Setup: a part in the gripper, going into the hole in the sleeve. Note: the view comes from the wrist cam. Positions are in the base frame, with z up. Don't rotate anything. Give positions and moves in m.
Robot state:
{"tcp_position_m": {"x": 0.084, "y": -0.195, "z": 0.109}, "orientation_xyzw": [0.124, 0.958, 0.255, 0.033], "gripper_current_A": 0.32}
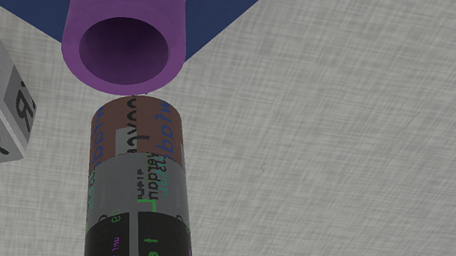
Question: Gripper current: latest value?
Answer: 0.32 A
